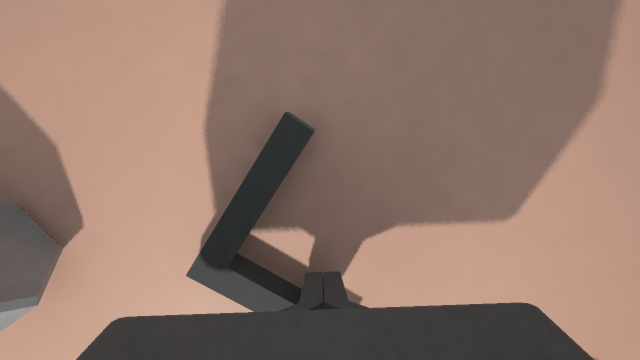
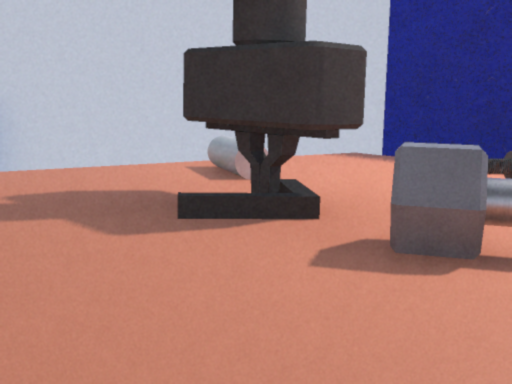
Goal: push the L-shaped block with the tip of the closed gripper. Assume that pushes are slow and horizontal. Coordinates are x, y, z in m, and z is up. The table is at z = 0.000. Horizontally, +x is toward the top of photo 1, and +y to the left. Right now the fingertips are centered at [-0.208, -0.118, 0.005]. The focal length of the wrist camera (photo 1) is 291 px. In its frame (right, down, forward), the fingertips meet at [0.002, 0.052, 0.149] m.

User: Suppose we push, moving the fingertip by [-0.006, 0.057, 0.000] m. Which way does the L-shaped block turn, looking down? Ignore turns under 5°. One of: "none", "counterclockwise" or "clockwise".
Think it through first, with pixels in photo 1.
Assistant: The push goes from [323, 281] to [212, 292].
In photo 1, it goes mostly left.
The center of mass is at [267, 251].
The push's line passes below the center of mass.
Pushing left, below the center of mass, turns it clockwise.
Answer: clockwise

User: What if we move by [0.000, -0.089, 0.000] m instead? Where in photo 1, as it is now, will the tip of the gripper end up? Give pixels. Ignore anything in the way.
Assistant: [495, 280]
